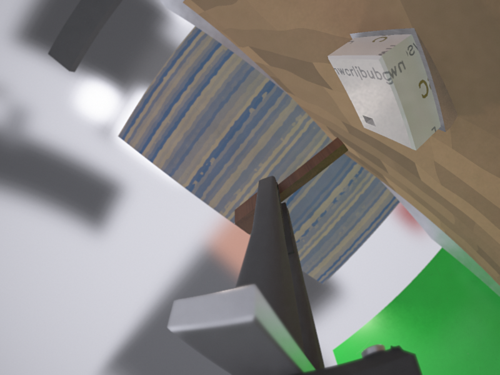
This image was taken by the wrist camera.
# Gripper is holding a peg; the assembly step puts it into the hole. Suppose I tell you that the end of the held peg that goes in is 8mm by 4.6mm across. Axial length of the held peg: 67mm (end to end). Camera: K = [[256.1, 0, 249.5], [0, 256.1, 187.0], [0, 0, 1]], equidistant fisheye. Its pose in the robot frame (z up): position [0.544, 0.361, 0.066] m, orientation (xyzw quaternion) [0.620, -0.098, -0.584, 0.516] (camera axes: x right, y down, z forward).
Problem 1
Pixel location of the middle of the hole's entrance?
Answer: (369, 120)
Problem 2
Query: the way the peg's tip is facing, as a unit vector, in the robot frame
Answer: [0.20, -0.09, -0.97]
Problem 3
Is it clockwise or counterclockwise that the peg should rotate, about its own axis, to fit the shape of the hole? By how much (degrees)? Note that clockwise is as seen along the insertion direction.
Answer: Unclear from this view: probably between 5 degrees clockwise and 23 degrees counterclockwise. A closer look or another angle would help.
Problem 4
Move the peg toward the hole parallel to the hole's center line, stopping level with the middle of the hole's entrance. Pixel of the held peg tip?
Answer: (370, 121)
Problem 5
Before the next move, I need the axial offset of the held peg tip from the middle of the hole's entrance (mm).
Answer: 19 mm
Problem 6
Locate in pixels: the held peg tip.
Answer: (343, 143)
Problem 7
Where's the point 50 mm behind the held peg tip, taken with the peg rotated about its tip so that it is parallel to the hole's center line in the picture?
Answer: (260, 208)
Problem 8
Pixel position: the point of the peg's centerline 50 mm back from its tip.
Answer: (264, 204)
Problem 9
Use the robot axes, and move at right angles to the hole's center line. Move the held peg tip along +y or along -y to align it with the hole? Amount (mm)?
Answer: 0 mm
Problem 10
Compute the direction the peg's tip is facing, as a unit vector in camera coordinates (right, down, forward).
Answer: [0.73, -0.60, -0.33]
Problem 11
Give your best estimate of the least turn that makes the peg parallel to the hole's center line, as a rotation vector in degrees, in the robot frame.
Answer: [-8, 10, -3]
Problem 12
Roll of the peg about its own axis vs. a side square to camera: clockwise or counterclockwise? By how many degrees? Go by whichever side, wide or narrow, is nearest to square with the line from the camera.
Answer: Unclear from this view: somewhere between 50 degrees clockwise and 22 degrees clockwise. I'd look again from closer, or from another side.
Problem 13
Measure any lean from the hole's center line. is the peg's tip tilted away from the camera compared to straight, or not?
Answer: no
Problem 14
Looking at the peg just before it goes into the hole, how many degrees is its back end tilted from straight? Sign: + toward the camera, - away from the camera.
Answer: -13°
